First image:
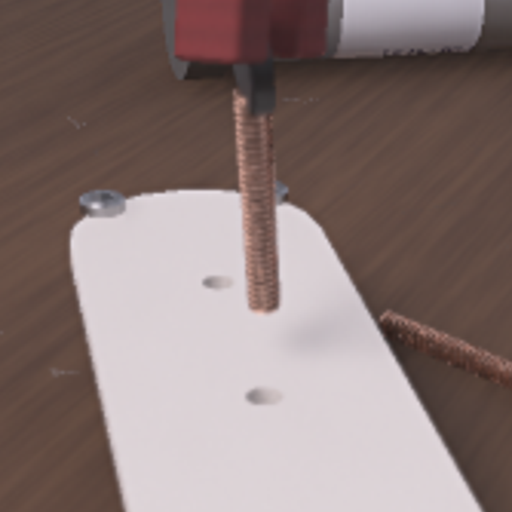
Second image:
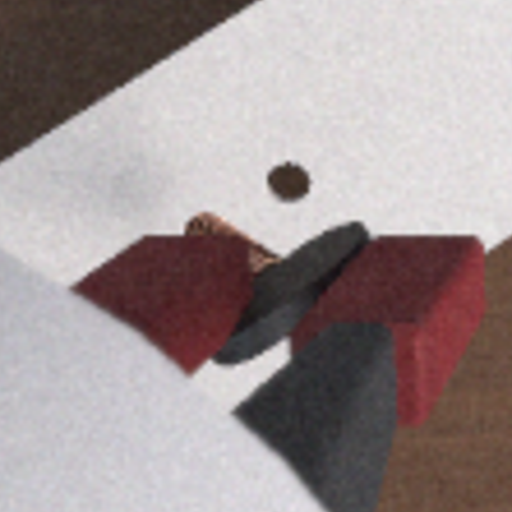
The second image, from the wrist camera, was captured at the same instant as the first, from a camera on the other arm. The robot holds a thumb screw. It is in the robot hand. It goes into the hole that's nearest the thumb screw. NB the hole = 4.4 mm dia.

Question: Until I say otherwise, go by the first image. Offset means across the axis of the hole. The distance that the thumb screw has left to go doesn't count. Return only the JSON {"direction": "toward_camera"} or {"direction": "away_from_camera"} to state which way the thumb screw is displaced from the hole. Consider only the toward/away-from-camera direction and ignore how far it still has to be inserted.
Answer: {"direction": "away_from_camera"}
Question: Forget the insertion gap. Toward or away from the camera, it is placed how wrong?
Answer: Too far away from the camera
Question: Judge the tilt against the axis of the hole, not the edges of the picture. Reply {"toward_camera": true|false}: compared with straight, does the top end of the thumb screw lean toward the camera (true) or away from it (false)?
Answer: {"toward_camera": true}
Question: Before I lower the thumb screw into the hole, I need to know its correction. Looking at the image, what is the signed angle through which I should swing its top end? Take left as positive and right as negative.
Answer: -2.8°
